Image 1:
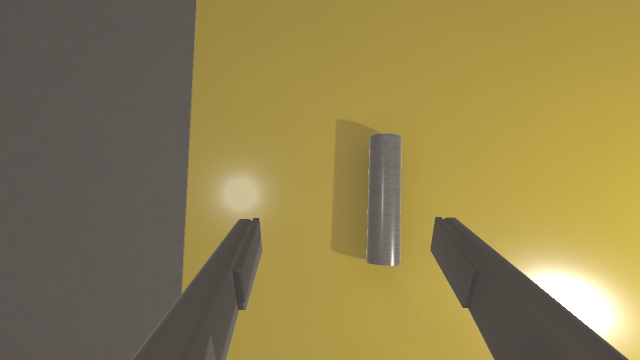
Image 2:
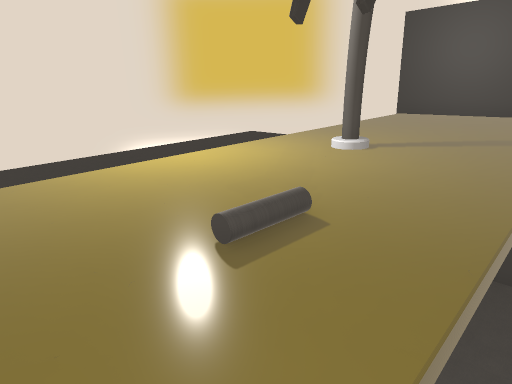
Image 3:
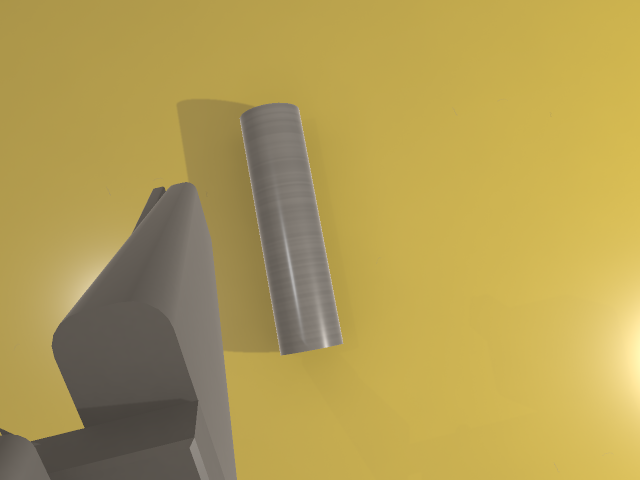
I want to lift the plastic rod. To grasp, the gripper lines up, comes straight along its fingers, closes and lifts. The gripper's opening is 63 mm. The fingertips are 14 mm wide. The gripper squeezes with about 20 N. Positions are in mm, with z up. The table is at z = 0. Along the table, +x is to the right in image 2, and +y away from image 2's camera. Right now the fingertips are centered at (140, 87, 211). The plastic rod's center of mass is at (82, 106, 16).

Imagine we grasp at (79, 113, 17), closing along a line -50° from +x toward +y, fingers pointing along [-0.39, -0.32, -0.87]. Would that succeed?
Yes
